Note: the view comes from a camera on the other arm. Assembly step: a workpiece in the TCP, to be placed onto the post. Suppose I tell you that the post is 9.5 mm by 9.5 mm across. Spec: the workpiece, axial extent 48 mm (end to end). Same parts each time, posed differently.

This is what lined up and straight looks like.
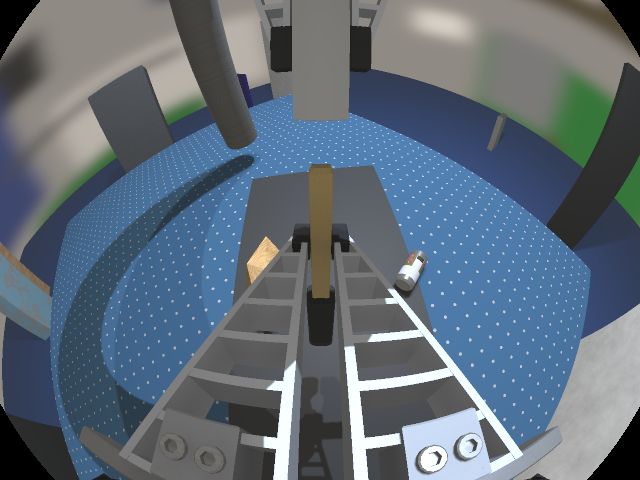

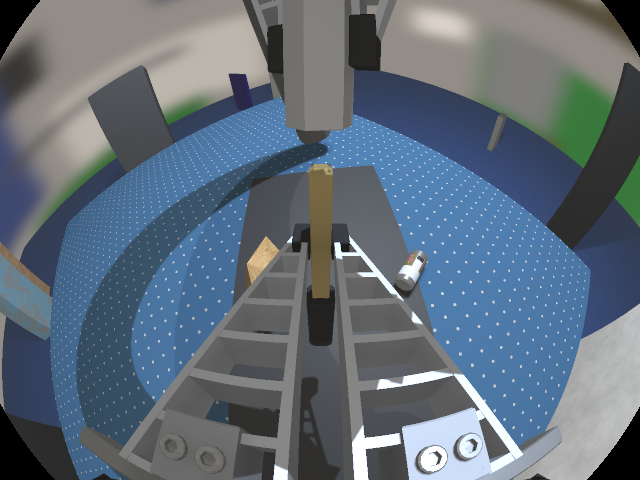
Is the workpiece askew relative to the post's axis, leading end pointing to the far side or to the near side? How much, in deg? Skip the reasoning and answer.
3 degrees to the far side
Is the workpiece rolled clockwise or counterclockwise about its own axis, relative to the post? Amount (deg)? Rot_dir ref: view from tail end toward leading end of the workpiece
22 degrees clockwise
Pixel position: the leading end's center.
(319, 125)
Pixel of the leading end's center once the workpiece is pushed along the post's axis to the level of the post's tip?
(319, 174)
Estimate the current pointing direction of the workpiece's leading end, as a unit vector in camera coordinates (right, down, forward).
[0.00, 0.81, 0.59]
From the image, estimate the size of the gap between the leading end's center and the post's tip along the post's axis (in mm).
17.4

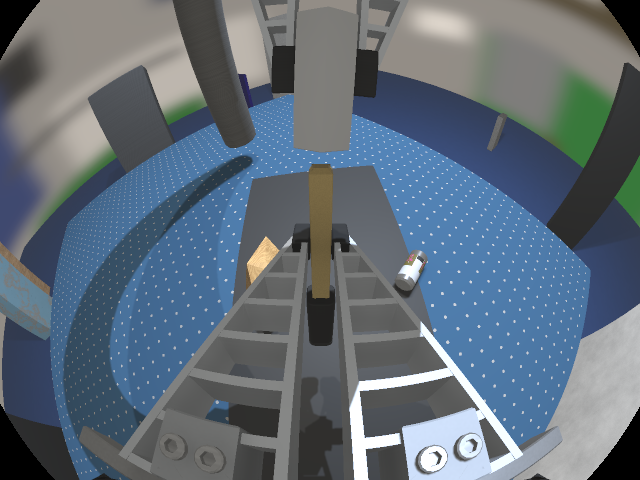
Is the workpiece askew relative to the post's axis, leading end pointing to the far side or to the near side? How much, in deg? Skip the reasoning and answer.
1 degree to the far side
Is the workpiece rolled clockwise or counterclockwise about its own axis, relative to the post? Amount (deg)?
0 degrees
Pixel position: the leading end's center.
(321, 145)
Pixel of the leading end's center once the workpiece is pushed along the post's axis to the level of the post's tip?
(321, 169)
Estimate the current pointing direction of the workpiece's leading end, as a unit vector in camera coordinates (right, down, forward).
[-0.04, 0.82, 0.57]
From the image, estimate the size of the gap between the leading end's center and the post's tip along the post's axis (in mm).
9.2

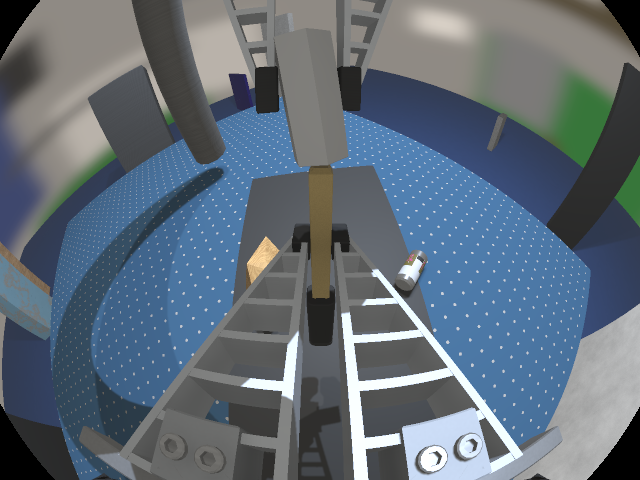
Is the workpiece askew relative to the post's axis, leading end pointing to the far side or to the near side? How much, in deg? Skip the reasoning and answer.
1 degree to the far side
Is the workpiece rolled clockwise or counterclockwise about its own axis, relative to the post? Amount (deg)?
14 degrees counterclockwise
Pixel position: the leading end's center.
(320, 158)
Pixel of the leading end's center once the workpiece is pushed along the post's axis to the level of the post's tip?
(320, 166)
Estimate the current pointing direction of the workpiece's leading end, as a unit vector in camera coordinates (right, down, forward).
[0.15, 0.82, 0.56]
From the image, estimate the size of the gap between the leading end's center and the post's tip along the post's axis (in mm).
3.2

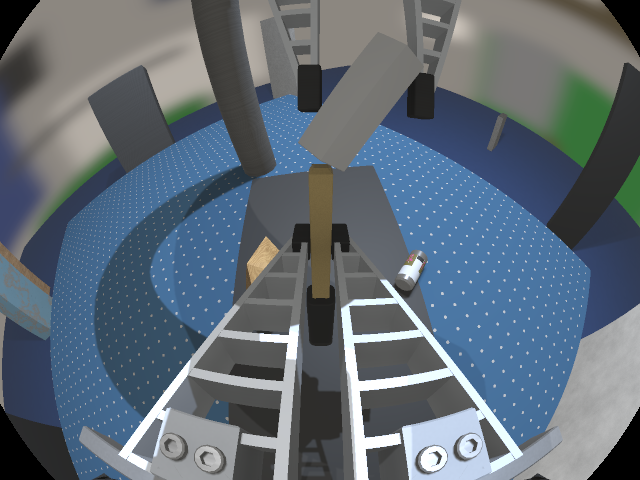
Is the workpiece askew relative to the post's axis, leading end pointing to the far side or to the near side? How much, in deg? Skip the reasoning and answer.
0 degrees
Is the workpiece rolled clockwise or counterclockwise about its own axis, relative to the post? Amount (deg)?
4 degrees clockwise
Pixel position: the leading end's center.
(321, 154)
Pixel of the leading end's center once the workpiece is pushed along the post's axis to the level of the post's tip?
(321, 169)
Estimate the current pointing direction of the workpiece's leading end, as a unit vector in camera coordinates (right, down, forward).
[-0.55, 0.70, 0.46]
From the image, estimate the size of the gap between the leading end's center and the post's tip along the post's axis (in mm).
5.9
